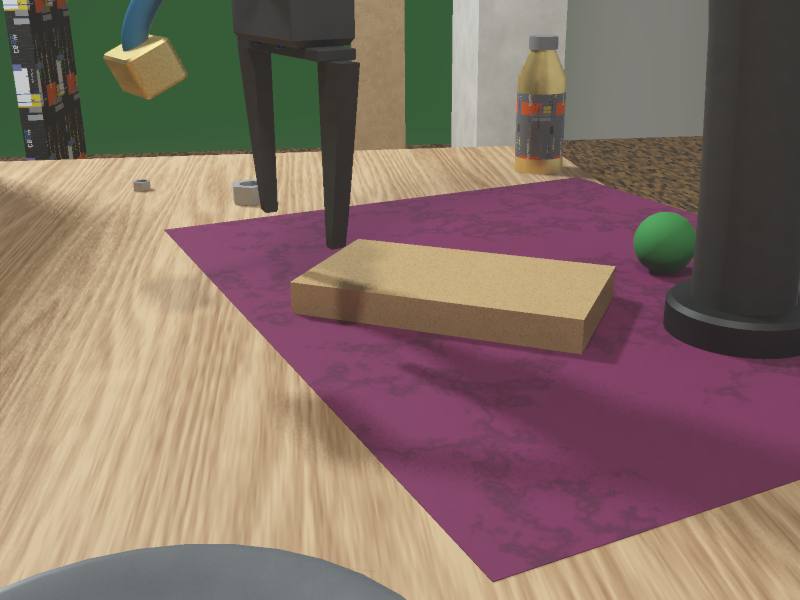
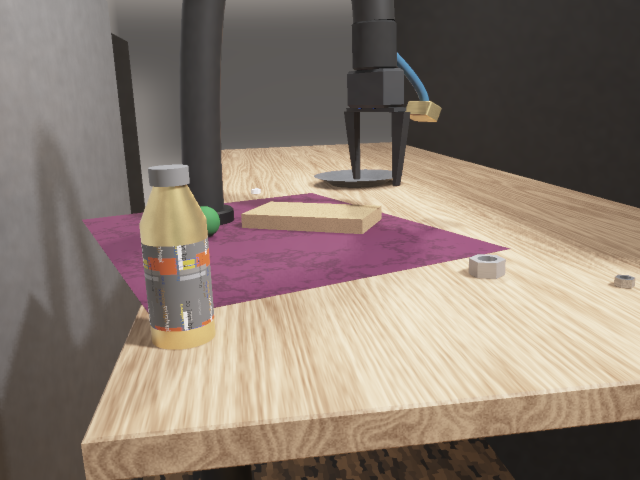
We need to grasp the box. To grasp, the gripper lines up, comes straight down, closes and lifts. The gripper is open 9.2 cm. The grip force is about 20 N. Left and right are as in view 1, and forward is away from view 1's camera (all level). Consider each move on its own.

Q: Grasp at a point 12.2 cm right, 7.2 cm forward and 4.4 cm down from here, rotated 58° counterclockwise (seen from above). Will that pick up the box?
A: No.

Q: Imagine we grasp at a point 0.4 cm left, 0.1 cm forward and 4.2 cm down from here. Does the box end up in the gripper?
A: No.
